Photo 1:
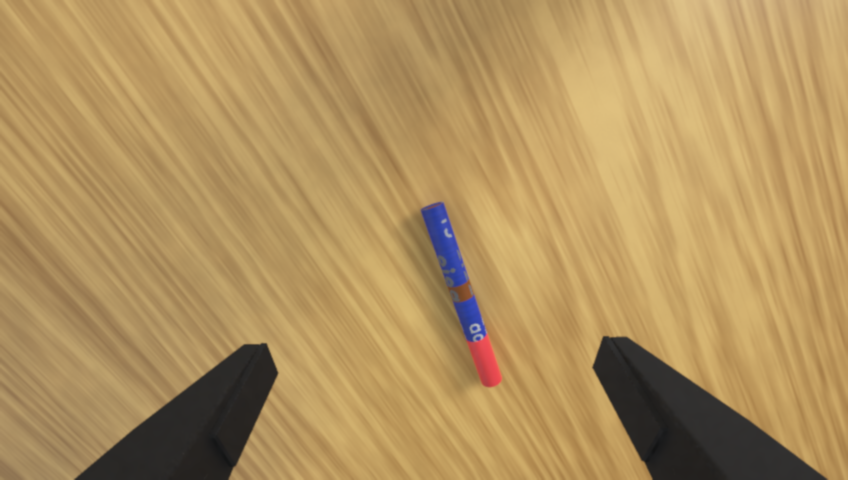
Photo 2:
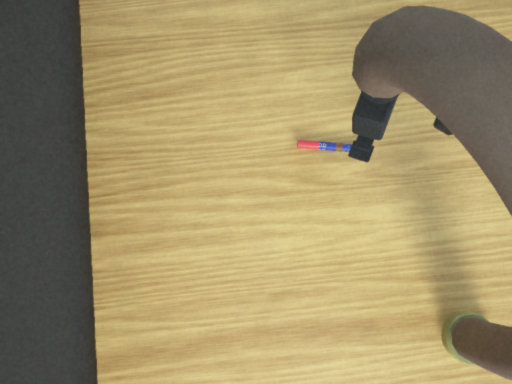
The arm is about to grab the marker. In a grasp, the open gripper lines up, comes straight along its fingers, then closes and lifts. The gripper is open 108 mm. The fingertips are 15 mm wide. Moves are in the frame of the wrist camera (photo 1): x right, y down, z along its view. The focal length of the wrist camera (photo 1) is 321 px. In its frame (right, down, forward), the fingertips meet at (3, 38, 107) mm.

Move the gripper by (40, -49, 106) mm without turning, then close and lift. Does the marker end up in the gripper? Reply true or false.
true

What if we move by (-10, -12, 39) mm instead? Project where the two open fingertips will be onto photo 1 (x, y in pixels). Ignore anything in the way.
(292, 299) and (528, 294)

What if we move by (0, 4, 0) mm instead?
(273, 368) and (596, 362)

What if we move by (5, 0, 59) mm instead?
(336, 316) and (545, 311)

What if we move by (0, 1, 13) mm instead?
(290, 347) and (577, 341)

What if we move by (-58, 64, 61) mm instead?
(217, 436) and (421, 434)

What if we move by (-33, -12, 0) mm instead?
(174, 323) and (495, 316)

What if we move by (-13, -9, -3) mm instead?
(229, 333) and (562, 326)

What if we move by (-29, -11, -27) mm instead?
(108, 354) and (538, 346)
